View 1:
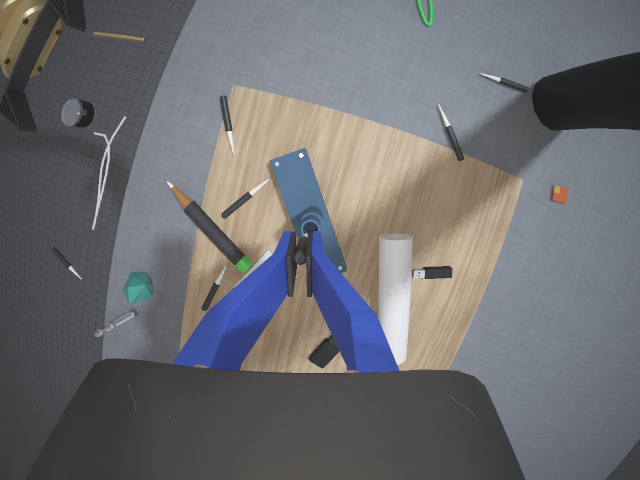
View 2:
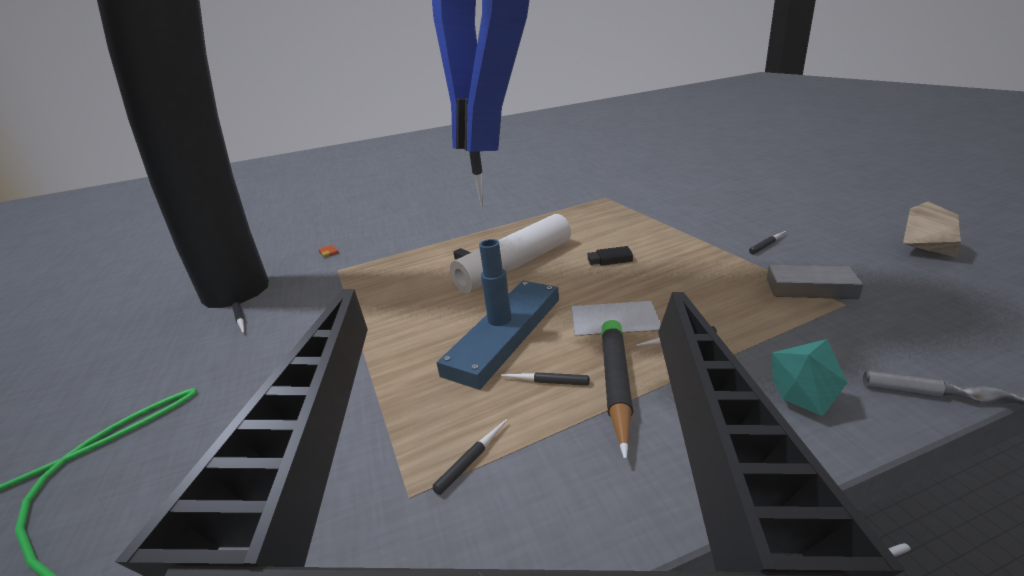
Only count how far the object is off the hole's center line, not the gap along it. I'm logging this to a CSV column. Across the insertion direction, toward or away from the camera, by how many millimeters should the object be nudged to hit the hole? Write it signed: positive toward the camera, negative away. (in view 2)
-3
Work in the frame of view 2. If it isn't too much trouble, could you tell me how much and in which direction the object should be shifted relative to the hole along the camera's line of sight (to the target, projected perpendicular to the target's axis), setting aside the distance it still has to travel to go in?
3 mm away from the camera
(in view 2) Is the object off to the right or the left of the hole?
It's off to the left.
